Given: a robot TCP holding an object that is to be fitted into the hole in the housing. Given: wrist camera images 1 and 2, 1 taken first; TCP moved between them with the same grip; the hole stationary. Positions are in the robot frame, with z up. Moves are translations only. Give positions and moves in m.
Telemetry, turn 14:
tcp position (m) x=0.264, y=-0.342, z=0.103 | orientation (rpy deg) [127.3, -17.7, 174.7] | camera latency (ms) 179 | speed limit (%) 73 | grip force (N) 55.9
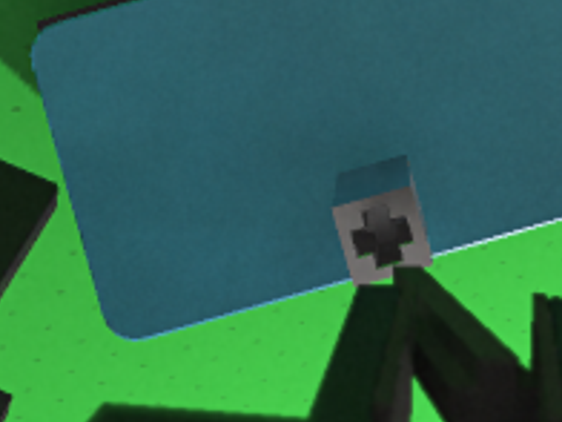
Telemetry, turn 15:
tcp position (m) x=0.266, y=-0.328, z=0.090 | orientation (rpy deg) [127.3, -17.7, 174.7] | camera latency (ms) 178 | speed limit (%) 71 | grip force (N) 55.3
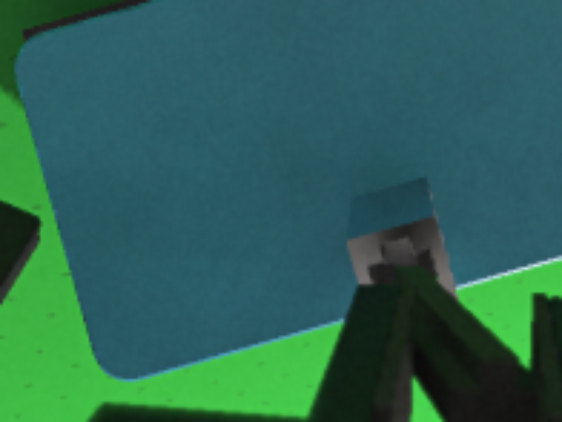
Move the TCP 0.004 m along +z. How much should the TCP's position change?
x=0.000, y=0.000, z=0.004

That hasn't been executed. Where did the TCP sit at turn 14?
x=0.264, y=-0.342, z=0.103
